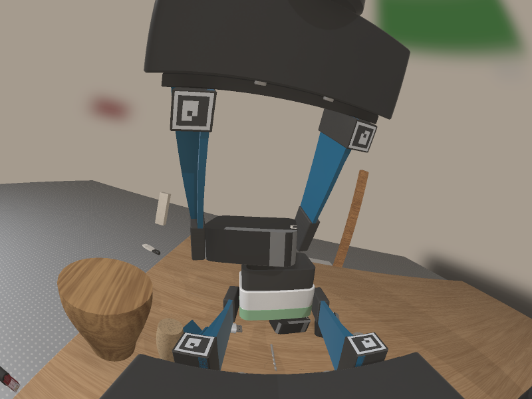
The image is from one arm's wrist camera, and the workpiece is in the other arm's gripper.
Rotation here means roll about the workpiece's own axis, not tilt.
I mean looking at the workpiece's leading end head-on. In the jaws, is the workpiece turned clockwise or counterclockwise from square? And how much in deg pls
26° counterclockwise
